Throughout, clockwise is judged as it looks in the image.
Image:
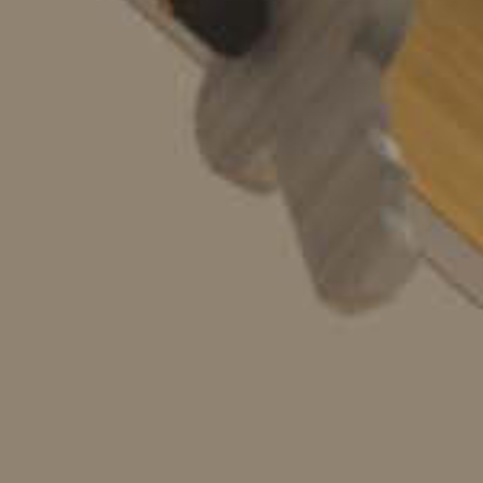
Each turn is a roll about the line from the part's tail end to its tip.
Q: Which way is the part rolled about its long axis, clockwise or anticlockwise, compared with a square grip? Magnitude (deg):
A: 9 degrees anticlockwise
